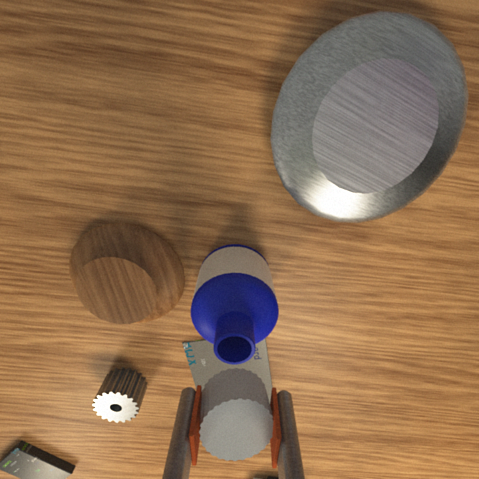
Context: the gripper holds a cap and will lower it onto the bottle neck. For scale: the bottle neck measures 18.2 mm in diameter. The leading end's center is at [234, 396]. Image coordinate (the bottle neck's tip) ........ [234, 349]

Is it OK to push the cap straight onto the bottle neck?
No. Swing the cap's rear end 5 degrees to the left and 10 degrees further from the camera, pivoting on its leading end. Move the cap 7 mm nearer to the camera. Then guide it straight on.
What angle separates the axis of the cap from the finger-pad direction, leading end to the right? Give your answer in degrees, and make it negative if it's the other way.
-6
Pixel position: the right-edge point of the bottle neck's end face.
[255, 349]
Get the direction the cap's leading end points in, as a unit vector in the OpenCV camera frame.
[-0.10, -0.22, 0.97]
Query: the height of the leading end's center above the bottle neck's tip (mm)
17 mm
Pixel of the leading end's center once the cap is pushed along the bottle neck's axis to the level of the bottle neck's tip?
[234, 360]
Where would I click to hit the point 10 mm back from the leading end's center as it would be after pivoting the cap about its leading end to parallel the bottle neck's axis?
[233, 423]
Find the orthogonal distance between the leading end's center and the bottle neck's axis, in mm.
7 mm
